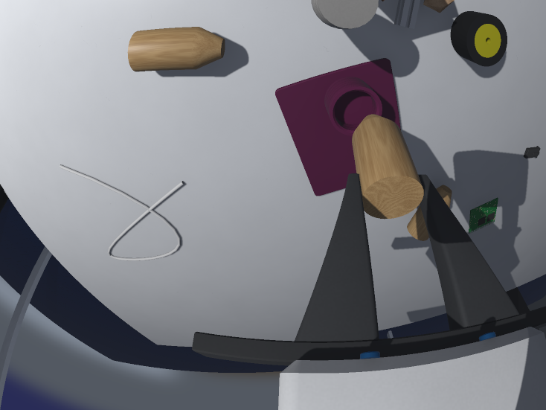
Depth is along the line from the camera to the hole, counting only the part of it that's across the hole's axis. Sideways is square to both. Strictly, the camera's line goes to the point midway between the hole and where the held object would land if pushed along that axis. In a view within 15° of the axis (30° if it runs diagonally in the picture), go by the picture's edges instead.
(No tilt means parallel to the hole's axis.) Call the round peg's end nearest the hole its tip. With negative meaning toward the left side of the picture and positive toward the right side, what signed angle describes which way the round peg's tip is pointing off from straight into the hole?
+10°

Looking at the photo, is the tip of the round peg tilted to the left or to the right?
To the right.

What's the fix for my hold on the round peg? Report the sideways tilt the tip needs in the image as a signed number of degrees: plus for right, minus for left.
-10°

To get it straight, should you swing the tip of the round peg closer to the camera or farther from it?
farther

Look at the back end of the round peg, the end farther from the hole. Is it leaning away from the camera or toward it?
Away

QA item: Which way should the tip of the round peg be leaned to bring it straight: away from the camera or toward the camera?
The tip should be leaned 2° away from the camera.

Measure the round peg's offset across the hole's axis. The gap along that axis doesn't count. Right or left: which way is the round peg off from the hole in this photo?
It's off to the right.

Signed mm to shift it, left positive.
4 mm

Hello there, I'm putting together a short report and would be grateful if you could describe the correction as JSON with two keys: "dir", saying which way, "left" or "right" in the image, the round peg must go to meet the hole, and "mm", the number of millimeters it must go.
{"dir": "left", "mm": 4}

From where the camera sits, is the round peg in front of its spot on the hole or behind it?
behind
